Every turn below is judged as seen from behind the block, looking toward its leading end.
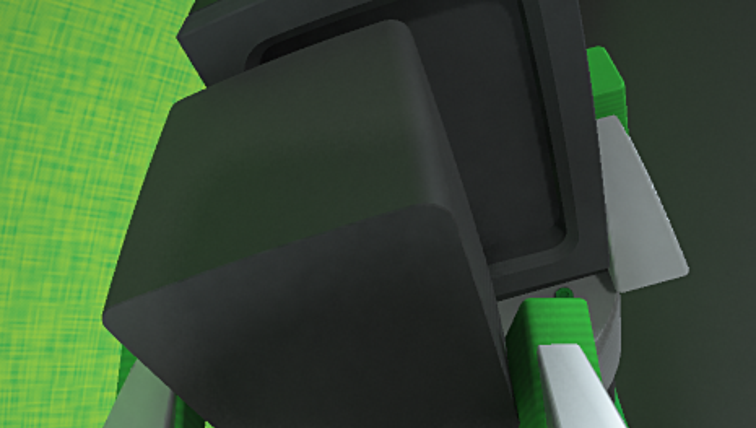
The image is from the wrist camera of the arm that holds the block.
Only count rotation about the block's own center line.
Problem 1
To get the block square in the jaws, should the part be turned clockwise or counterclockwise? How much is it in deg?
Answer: 20° clockwise
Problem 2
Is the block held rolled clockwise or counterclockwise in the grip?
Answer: counterclockwise
